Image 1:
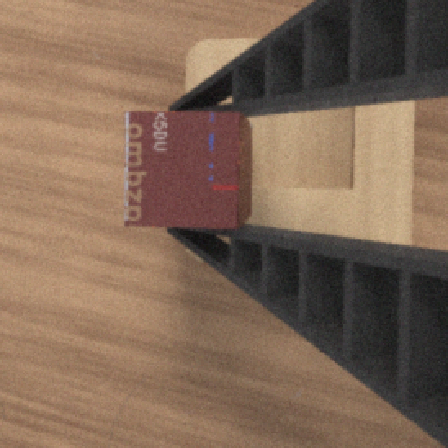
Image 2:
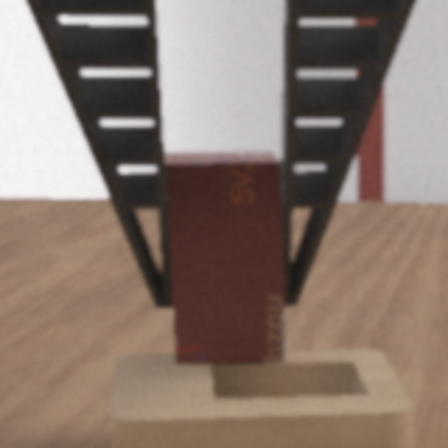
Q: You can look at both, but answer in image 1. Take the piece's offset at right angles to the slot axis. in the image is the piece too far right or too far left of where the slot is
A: too far left

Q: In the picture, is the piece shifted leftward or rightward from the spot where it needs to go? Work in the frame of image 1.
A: It's shifted leftward.

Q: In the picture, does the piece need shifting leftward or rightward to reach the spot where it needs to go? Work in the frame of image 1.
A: It needs shifting rightward.

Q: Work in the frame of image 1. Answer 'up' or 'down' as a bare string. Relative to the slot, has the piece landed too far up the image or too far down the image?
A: down
